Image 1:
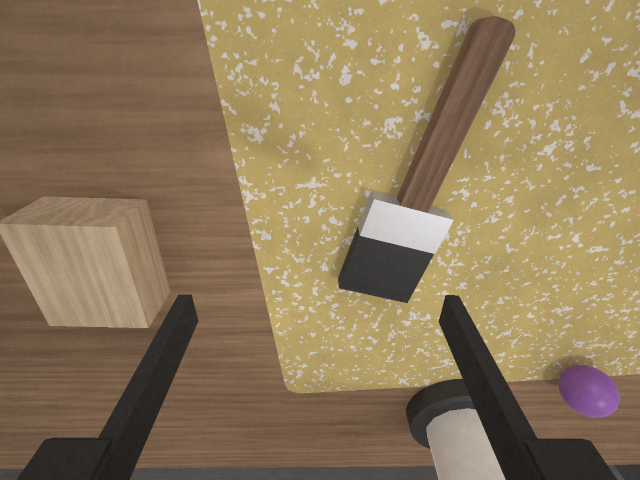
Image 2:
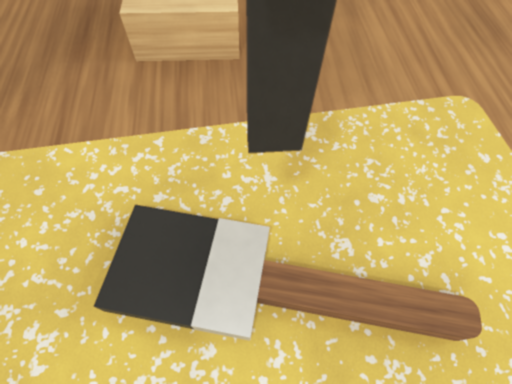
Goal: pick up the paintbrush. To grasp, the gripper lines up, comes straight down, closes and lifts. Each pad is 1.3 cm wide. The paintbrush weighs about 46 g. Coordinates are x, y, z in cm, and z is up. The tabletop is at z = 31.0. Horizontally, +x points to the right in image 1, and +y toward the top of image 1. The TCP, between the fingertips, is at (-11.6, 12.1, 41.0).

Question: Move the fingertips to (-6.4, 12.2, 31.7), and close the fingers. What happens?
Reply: It's held firmly, and lifts cleanly.

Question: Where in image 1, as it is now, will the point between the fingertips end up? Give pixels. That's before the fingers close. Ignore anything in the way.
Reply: (403, 202)

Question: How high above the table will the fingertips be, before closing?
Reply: 0.7 cm

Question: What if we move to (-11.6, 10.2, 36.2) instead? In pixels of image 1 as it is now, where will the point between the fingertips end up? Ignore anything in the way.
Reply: (319, 272)

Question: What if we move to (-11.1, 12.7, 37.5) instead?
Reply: (329, 245)

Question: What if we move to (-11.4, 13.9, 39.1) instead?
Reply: (324, 239)

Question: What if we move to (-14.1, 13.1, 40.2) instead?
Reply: (254, 272)
